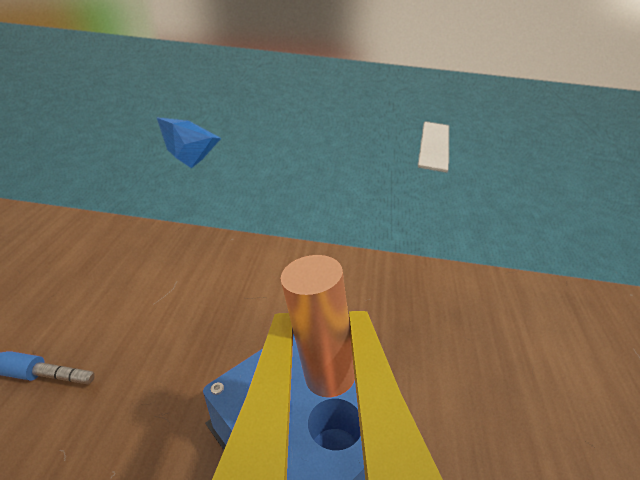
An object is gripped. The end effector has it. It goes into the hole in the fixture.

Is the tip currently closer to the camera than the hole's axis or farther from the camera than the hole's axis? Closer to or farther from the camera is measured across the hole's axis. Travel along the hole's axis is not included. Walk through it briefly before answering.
Tip at (330,374), hole at (335,423)
Gap along the axis ≈ 32.3 mm
Pushed straight in, it lands at (330,426)
Its miss has a component of 3.3 px closer to the camera
Scale that way ≈ 2.32 px/mm
Offset = 3.3 / 2.32 = 1.4 mm
=> closer
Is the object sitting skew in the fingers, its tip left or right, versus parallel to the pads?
right
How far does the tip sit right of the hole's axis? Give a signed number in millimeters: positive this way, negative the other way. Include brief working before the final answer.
Tip at (330,374), hole at (335,423)
Gap along the axis ≈ 32.3 mm
Pushed straight in, it lands at (330,426)
Its miss has a component of 5.1 px left
Scale that way ≈ 2.46 px/mm
Offset = 5.1 / 2.46 = 2.1 mm
=> -2.1
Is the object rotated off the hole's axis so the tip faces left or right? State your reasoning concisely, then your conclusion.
Tip at (330,374)
30 mm back along its center line: (319,314)
If it were straight, that would be at (330,313)
The difference has a component of 11.1 px left
At about 3.13 px/mm, that's 11.1 / 3.13 = 3.5 mm
Its rear end leans asin(3.5 / 30) = 7° that way, so its tip points right
=> right
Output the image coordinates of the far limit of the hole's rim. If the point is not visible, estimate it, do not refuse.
(335,398)
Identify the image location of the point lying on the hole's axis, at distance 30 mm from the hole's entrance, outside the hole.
(335,375)
